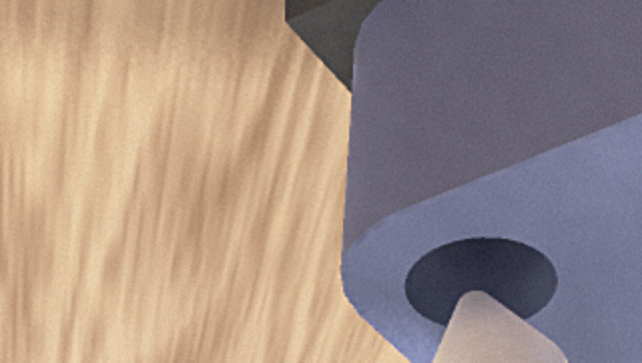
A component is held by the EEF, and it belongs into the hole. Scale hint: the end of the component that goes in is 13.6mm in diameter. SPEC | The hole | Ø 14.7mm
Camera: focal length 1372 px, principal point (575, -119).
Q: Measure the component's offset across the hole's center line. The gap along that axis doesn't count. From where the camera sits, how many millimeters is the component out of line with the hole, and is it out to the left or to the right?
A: 1 mm, to the left

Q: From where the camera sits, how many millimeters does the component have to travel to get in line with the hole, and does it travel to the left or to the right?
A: 1 mm, to the right

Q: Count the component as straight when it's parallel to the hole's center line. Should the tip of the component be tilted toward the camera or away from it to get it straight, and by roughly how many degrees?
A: Toward the camera, 17°

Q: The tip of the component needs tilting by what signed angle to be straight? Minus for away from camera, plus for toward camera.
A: +17°

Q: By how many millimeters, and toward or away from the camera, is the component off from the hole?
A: 2 mm away from the camera.

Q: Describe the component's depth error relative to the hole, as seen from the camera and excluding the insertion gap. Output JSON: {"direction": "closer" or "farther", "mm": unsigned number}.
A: {"direction": "farther", "mm": 2}

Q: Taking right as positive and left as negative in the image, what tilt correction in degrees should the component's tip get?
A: 8°

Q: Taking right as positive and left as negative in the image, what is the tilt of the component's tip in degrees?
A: -8°

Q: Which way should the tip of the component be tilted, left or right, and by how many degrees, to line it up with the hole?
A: Right, 8 degrees
